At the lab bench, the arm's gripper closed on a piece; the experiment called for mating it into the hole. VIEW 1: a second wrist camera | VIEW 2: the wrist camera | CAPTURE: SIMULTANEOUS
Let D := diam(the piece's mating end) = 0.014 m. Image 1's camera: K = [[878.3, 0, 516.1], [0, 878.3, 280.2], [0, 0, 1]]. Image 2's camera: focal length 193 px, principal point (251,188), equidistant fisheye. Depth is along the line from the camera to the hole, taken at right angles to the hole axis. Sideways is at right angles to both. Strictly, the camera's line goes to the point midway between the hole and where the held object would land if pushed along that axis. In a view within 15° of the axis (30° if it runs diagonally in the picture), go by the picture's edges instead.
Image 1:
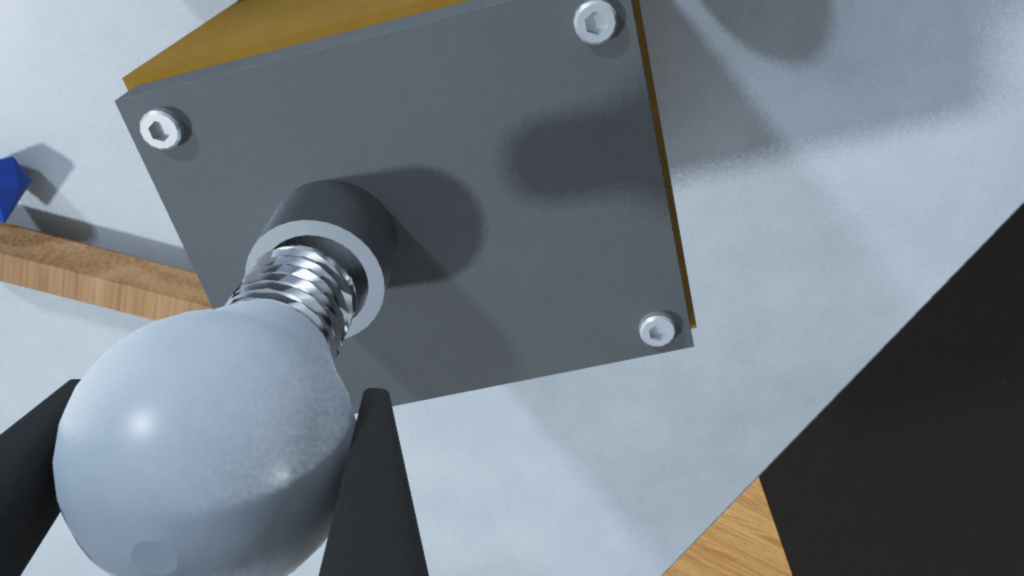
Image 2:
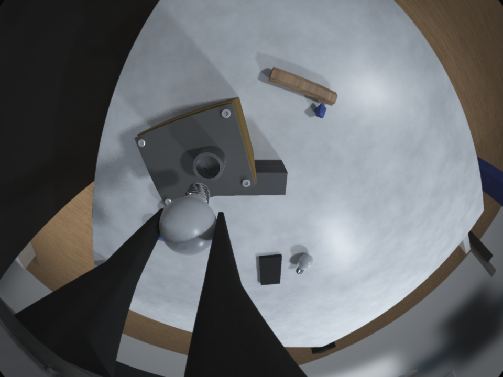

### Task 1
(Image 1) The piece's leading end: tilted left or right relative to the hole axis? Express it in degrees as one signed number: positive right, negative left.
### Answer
2
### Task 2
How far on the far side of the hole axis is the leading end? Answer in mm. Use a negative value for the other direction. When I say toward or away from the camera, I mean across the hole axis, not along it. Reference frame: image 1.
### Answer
-9
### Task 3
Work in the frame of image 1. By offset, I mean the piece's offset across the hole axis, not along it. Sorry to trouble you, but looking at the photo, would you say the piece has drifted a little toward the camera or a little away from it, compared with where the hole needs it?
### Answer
toward
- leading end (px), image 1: (303,293)
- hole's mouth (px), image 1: (315,283)
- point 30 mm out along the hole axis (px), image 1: (259,408)
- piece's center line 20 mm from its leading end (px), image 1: (250,387)
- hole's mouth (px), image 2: (208,167)
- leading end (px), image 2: (198,192)
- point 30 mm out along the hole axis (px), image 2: (197,190)
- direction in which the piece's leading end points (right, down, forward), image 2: [-0.08, -0.47, 0.88]
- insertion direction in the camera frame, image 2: [-0.03, -0.48, 0.88]
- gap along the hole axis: 18 mm
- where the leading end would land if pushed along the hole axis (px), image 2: (204,179)
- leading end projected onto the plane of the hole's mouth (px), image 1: (331,231)
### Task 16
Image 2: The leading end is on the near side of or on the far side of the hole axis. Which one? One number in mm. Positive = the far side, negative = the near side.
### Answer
9
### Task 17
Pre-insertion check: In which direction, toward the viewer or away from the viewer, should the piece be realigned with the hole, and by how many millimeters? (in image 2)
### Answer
Toward the viewer, 9 mm
